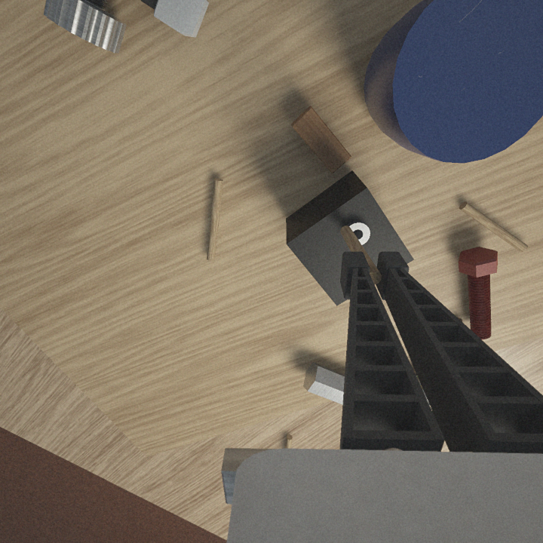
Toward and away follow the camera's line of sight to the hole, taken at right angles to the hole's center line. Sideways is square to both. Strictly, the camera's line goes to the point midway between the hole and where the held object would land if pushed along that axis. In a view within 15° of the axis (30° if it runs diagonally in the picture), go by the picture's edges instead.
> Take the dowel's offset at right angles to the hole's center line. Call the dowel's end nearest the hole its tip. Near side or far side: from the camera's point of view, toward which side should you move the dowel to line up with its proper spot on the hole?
Far side

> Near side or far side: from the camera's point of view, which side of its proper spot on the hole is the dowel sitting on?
Near side

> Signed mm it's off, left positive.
5.3 mm

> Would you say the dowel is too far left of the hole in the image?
Yes

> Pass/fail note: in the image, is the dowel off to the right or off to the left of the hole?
Off to the left

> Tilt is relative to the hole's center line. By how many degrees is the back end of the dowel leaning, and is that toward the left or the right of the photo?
3°, toward the right.
